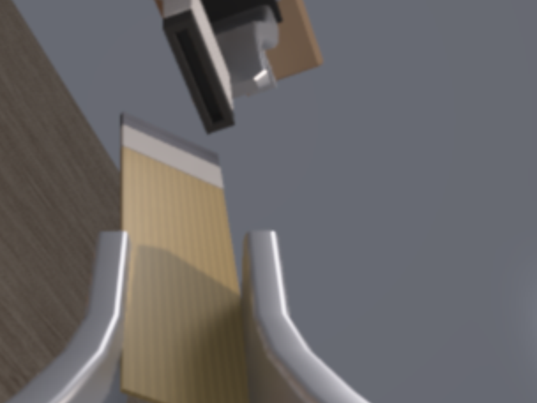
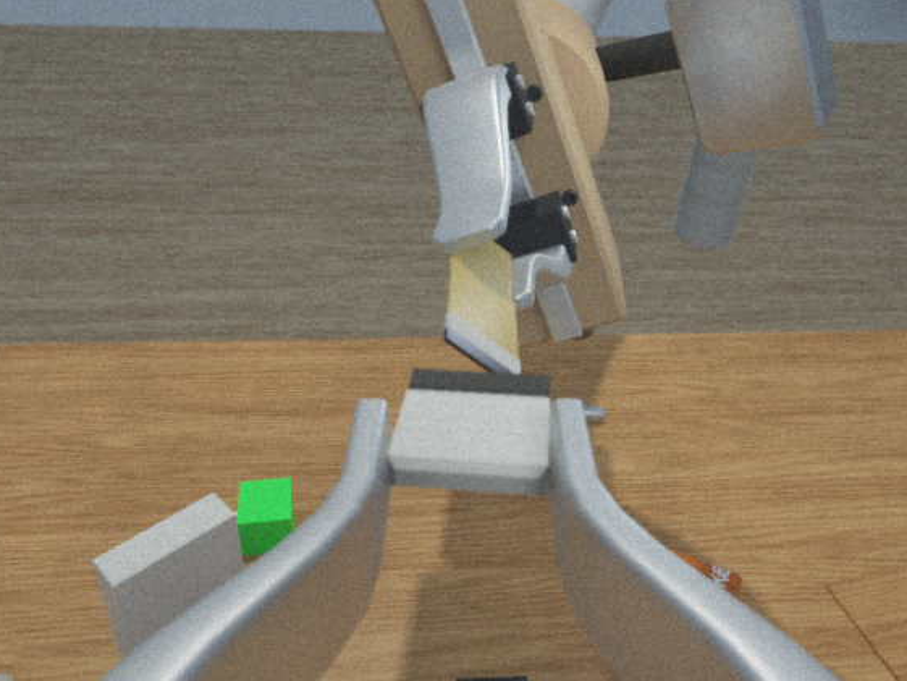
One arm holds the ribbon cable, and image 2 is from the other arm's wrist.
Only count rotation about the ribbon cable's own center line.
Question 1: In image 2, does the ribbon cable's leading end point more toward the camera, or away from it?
Toward
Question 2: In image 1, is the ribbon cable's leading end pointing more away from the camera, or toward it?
Away
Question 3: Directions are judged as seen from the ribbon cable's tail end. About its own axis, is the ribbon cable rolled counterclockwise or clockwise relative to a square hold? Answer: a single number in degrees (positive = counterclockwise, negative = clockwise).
-30
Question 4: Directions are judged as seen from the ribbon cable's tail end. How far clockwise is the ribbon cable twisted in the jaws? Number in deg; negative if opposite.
30
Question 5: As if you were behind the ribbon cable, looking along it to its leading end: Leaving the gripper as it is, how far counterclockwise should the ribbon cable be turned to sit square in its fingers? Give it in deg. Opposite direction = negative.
30
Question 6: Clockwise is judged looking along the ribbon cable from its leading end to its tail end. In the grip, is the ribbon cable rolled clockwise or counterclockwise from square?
Counterclockwise
